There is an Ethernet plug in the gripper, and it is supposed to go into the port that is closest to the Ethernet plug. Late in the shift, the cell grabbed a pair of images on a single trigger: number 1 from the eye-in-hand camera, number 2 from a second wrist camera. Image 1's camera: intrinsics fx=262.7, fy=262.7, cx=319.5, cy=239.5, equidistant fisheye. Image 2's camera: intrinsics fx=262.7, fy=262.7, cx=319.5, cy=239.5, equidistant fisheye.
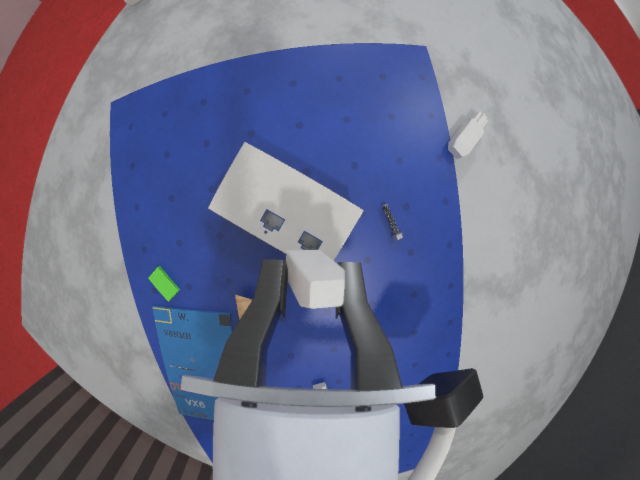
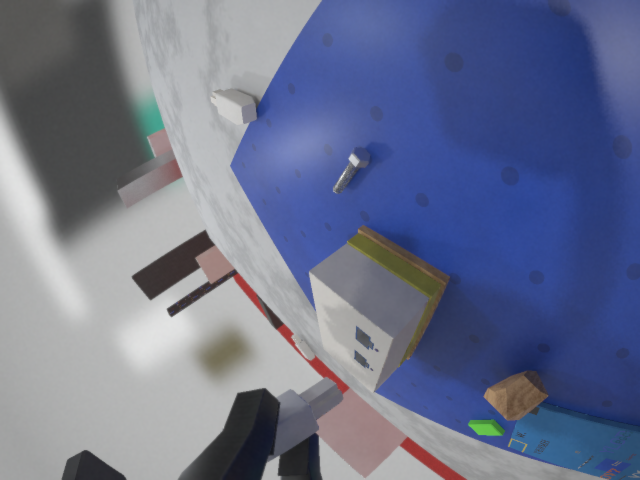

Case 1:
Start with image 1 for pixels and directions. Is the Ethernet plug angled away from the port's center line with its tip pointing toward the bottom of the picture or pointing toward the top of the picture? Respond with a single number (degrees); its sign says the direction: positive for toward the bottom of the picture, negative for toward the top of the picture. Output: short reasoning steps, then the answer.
Tip at (297, 256)
50 mm back along its center line: (326, 293)
If it were straight, that would be at (293, 284)
The difference has a component of 9.8 px toward the bottom of the picture
At about 2.77 px/mm, that's 9.8 / 2.77 = 3.5 mm
Its back end leans asin(3.5 / 50) = 4° that way, so its tip points toward the top of the picture
Answer: -4
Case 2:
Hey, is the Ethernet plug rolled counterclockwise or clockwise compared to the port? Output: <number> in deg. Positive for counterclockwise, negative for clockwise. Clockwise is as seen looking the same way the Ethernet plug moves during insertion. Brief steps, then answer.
Across its tip, its midline runs from (286, 256) to (308, 256)
Matched to the port, that would run from (288, 251) to (306, 261)
So it's rolled about 29° counterclockwise
Answer: 29
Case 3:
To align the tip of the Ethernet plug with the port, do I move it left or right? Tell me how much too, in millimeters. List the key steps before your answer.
Tip at (297, 256), port at (310, 241)
Gap along the axis ≈ 24.3 mm
Pushed straight in, it lands at (298, 248)
Its miss has a component of 11.7 px left
Scale that way ≈ 1.63 px/mm
Offset = 11.7 / 1.63 = 7.2 mm
Answer: 7.2 mm right
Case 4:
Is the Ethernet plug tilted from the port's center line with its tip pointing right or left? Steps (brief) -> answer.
Tip at (297, 256)
50 mm back along its center line: (326, 293)
If it were straight, that would be at (293, 284)
The difference has a component of 32.5 px right
At about 2.93 px/mm, that's 32.5 / 2.93 = 11.1 mm
Its back end leans asin(11.1 / 50) = 13° that way, so its tip points left
Answer: left
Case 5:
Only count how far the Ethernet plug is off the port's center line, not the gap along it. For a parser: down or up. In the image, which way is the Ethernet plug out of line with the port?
down
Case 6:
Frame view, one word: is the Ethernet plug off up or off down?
down
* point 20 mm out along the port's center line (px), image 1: (311, 246)
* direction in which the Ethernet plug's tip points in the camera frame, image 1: [-0.28, -0.20, 0.94]
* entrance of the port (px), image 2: (362, 338)
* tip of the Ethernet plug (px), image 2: (334, 389)
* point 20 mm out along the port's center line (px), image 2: (329, 368)
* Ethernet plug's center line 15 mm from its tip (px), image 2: (305, 409)
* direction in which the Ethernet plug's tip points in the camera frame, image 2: [0.77, -0.30, 0.56]
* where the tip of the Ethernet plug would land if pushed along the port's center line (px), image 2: (374, 351)
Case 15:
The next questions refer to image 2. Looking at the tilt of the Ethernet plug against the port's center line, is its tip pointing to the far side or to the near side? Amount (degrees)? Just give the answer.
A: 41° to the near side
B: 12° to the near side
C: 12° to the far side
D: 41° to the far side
C
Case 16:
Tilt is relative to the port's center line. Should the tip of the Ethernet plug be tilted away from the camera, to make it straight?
No
